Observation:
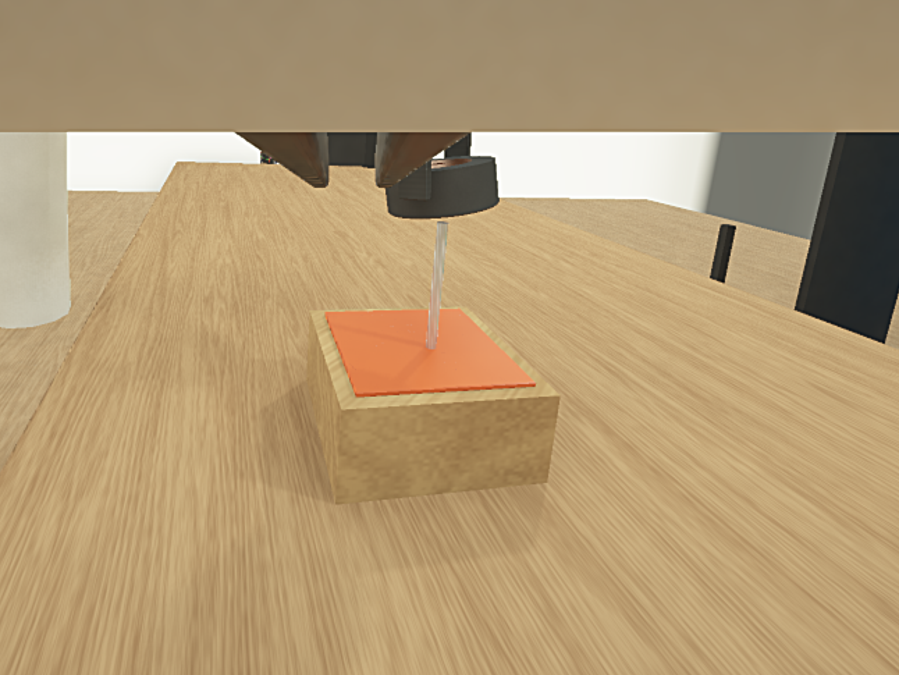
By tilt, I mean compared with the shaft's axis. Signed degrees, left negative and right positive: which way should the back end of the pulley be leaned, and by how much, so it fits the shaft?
+11°

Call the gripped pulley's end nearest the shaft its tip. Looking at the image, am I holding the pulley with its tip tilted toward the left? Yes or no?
No

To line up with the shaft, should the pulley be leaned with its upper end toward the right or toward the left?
Its upper end should be leaned toward the right.
